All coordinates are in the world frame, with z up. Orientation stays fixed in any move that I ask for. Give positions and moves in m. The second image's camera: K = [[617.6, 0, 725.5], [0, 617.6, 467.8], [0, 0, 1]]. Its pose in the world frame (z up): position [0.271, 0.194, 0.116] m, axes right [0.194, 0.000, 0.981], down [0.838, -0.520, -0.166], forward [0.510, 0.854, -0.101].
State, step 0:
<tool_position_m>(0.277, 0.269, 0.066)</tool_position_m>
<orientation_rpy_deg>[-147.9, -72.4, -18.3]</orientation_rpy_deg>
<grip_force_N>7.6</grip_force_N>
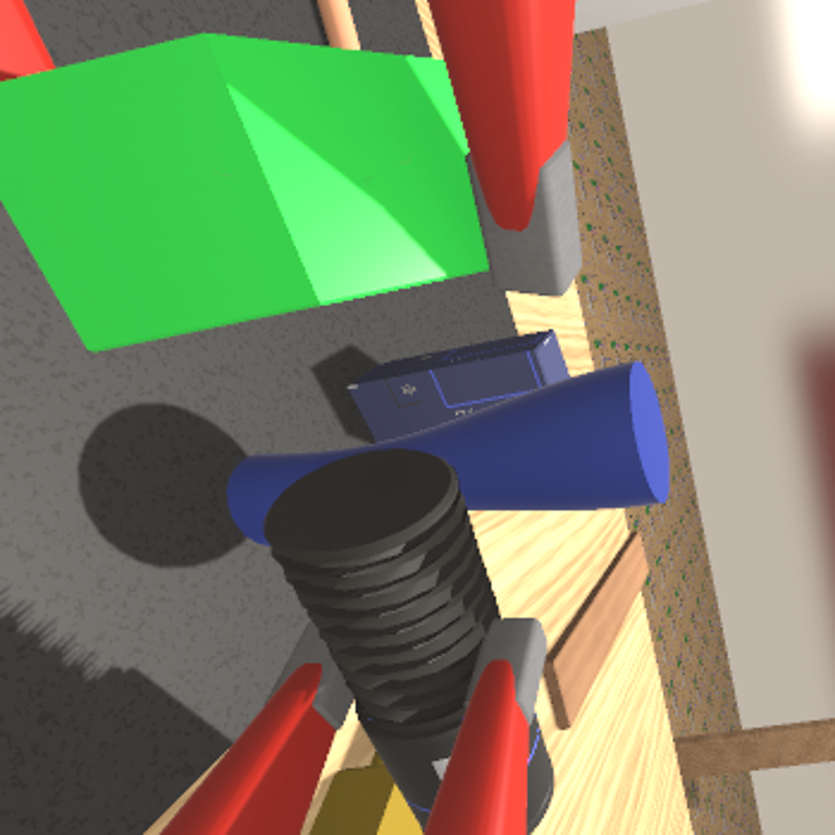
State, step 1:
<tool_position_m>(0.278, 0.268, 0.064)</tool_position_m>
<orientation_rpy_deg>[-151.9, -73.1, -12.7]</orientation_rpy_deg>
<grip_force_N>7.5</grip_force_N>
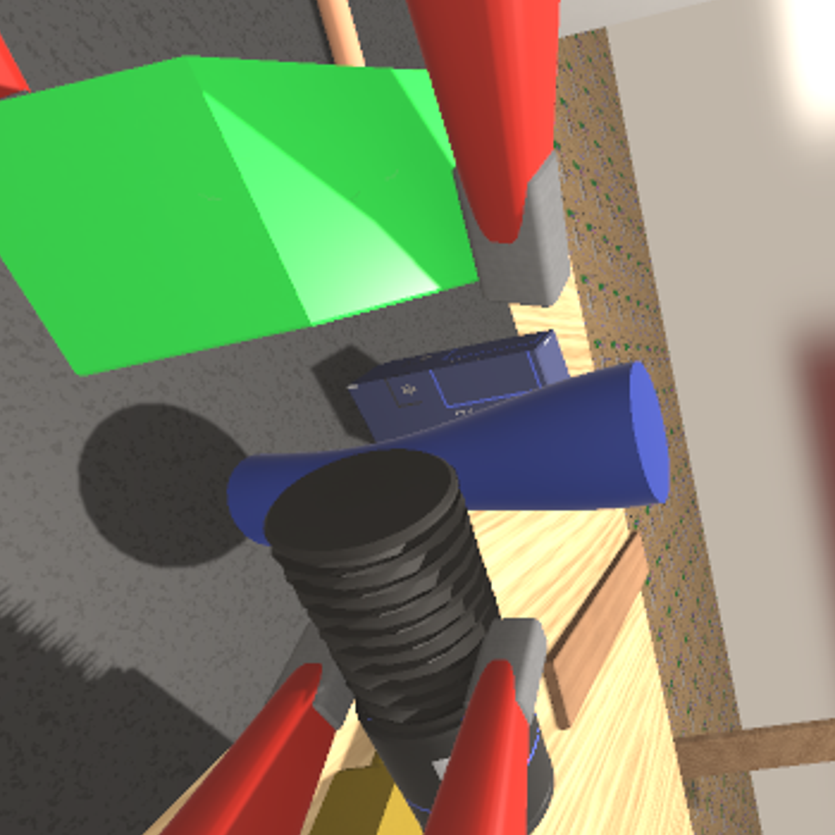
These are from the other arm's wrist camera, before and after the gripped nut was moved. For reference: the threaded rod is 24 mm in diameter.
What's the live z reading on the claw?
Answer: 0.064 m
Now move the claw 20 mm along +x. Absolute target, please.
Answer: (0.298, 0.268, 0.064)
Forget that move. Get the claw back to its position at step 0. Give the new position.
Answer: (0.277, 0.269, 0.066)
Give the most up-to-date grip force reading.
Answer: 7.5 N
